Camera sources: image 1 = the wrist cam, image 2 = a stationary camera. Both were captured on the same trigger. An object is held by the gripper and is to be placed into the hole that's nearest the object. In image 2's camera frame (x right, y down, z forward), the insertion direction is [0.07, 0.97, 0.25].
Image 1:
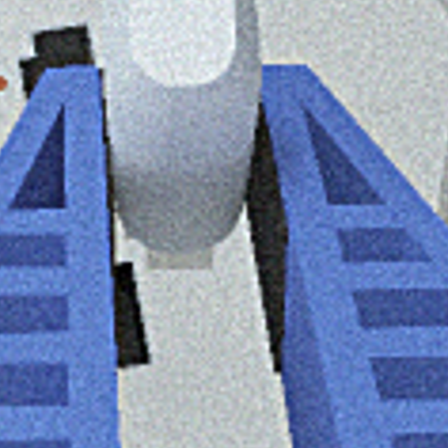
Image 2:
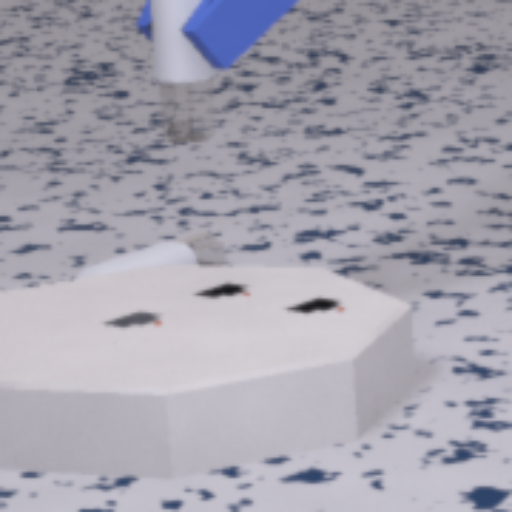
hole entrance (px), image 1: x=110, y=316
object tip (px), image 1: x=176, y=213
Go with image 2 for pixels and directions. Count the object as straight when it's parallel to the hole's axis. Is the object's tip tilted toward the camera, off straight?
No.
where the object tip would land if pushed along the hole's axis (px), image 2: x=199, y=288
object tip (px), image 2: x=188, y=138
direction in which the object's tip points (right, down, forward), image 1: [0.06, 0.42, 0.91]
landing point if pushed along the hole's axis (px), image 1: x=160, y=298
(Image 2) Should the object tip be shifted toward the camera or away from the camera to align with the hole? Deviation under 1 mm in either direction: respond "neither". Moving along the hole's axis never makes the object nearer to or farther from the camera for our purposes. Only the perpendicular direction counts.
toward
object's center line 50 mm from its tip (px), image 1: x=181, y=45
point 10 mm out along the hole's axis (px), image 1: x=112, y=297
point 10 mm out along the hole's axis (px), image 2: x=218, y=251
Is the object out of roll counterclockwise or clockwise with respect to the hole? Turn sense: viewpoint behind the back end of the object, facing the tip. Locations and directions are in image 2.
clockwise
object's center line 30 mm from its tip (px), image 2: x=183, y=17
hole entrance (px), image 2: x=221, y=290
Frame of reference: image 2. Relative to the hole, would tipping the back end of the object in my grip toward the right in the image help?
No
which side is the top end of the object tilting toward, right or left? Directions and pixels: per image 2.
right
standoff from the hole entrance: 38.2 mm
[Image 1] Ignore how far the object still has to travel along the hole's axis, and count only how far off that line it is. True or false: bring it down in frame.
True
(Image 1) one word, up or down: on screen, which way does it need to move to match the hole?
down
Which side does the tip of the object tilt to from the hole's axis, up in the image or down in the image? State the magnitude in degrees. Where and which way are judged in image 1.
0°
